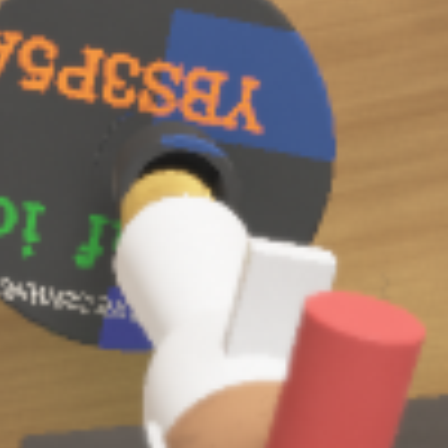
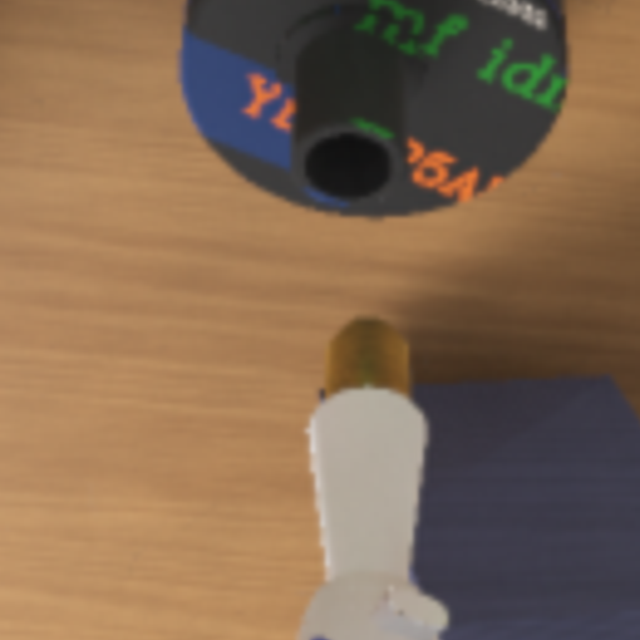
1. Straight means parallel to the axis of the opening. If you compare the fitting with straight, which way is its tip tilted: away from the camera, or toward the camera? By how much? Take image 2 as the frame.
Away from the camera, 10 degrees
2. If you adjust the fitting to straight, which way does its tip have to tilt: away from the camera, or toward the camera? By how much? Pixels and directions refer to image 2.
Toward the camera, 10 degrees
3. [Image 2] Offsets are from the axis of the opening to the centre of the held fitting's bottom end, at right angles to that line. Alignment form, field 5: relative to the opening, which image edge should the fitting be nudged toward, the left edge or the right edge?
Left edge
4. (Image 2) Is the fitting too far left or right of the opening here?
right
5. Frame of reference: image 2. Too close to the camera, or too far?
Too far.
